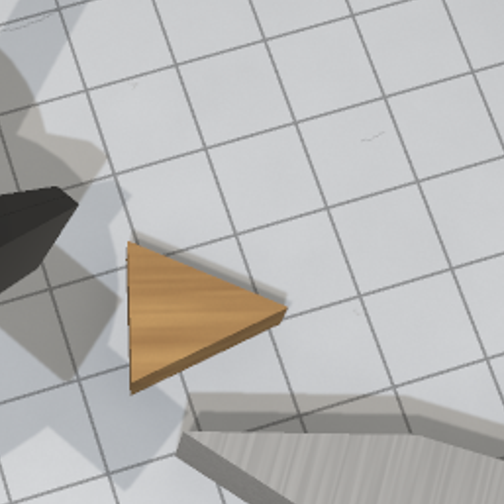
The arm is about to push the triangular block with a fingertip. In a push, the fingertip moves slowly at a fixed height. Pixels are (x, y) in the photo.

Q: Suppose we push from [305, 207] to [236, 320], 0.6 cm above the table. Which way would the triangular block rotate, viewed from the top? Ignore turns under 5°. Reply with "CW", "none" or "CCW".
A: CW
